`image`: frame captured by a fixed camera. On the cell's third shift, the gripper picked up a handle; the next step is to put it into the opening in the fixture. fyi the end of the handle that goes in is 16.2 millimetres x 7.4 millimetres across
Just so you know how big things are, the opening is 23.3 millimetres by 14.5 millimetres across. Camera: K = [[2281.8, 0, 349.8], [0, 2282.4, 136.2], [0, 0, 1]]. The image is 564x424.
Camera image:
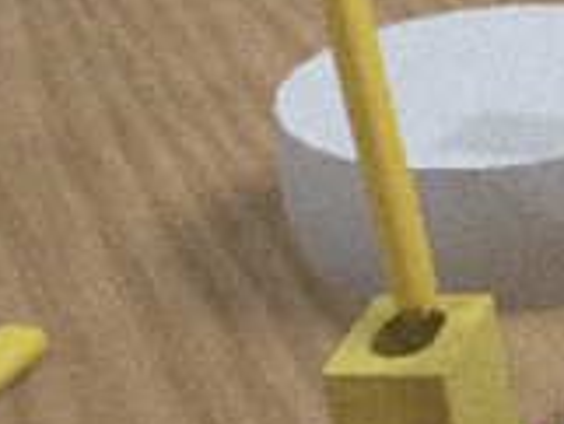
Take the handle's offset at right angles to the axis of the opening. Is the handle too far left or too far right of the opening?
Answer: right
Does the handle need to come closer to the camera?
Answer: Yes.
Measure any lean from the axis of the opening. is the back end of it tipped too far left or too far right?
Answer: left
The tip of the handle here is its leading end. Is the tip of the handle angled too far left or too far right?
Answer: Too far right
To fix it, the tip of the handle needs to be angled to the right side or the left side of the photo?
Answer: It needs to be angled to the left side.
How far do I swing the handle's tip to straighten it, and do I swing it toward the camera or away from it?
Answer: 7°, away from the camera
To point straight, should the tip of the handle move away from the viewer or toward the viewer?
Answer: away
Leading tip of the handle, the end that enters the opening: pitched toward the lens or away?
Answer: Toward the lens
